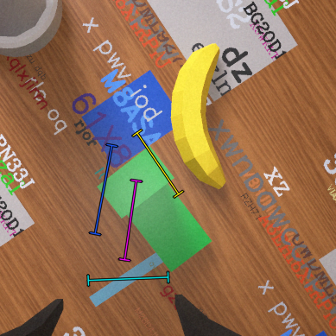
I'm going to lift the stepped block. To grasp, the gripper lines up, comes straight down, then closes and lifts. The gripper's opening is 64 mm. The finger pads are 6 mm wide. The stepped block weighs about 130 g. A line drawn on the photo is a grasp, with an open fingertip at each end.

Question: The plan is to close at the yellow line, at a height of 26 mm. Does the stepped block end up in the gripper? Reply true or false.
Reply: true
